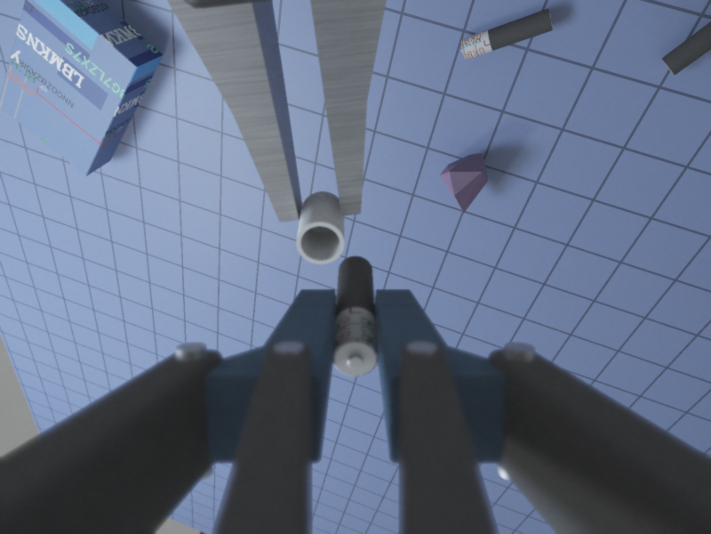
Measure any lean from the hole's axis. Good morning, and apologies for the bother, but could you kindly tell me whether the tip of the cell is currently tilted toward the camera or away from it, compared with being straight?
Away

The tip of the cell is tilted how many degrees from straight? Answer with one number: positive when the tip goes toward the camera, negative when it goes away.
-4.6°

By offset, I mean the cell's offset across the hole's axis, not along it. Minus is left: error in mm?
11.4 mm

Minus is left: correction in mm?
-11.4 mm
